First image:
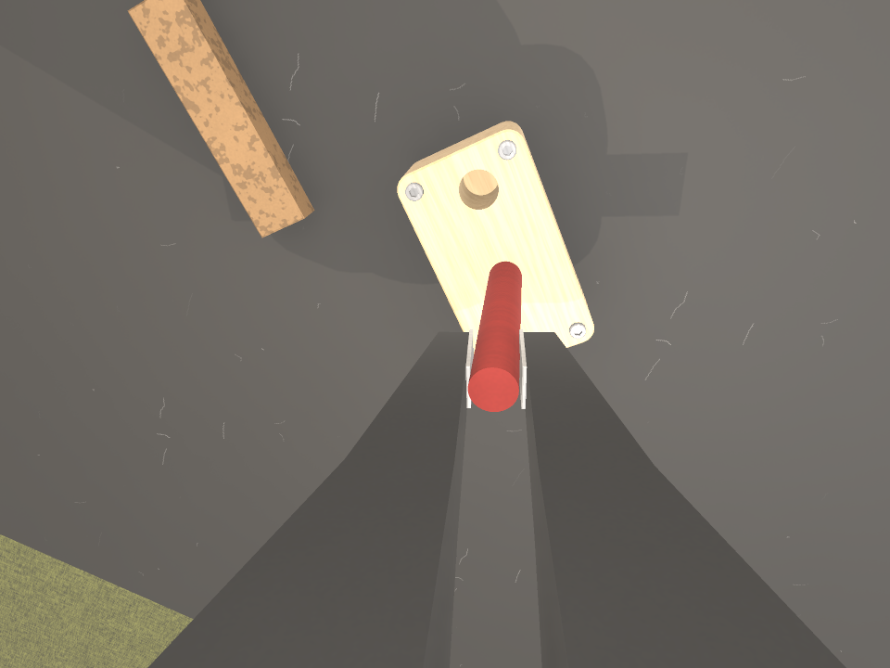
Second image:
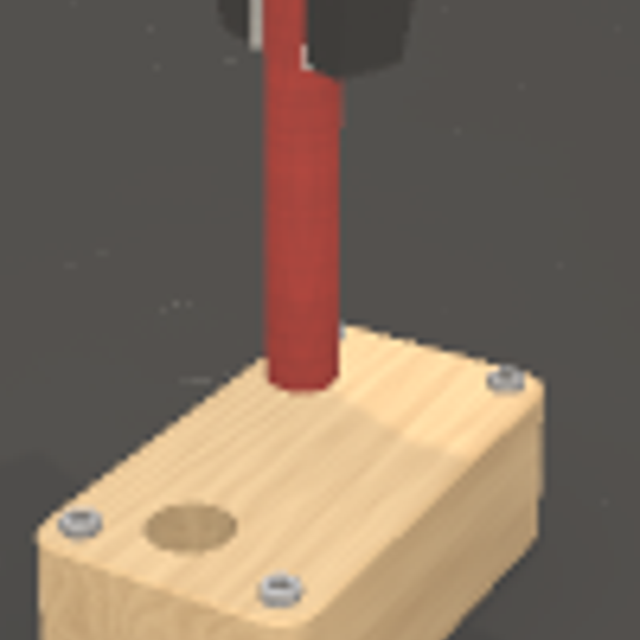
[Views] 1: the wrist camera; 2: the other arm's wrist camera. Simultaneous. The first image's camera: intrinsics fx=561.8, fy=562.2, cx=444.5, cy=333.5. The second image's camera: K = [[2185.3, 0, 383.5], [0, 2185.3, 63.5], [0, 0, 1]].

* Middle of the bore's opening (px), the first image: (478, 189)
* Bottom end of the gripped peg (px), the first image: (505, 277)
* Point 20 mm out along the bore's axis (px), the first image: (475, 205)
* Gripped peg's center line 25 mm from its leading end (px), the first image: (502, 308)
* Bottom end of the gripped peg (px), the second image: (301, 374)
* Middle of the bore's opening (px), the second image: (190, 527)
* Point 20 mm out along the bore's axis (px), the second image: (188, 390)
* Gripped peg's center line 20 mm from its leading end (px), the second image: (302, 244)
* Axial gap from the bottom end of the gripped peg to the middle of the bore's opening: 11.0 mm
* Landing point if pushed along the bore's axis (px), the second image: (301, 445)
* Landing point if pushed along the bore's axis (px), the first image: (505, 265)

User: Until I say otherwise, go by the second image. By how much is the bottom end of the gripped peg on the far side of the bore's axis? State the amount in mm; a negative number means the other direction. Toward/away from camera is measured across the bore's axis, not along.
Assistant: +20.4

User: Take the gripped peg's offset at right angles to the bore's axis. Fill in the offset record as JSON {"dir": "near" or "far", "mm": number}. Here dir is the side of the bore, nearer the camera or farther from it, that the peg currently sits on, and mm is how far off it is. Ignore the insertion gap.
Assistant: {"dir": "far", "mm": 20.4}

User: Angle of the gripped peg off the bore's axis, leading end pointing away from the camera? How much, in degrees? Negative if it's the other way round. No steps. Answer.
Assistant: +2

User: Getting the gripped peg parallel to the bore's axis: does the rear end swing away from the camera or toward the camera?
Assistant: Away
